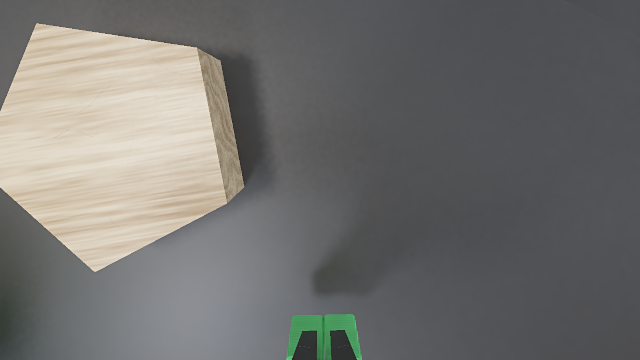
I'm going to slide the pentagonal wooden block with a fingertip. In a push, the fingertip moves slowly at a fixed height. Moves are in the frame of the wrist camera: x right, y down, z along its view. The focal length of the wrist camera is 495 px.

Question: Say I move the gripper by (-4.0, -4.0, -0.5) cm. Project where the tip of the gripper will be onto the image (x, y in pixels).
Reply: (180, 189)

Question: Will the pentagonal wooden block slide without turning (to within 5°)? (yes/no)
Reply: yes

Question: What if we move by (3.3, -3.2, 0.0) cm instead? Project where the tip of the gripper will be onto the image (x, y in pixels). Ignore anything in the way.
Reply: (437, 217)

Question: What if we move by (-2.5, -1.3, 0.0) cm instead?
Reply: (236, 281)
